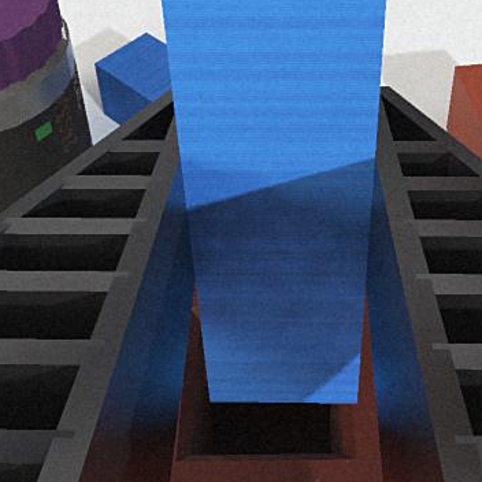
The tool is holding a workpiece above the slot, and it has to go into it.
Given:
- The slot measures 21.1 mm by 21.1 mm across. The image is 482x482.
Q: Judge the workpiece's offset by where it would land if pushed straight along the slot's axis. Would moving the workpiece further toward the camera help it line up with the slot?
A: Yes

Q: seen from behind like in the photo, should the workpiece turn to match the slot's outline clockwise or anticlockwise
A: anticlockwise

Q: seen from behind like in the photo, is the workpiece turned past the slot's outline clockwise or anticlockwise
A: clockwise

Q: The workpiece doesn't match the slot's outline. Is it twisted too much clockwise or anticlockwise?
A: clockwise

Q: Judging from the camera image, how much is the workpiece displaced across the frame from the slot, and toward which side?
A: 2.8 mm toward the right
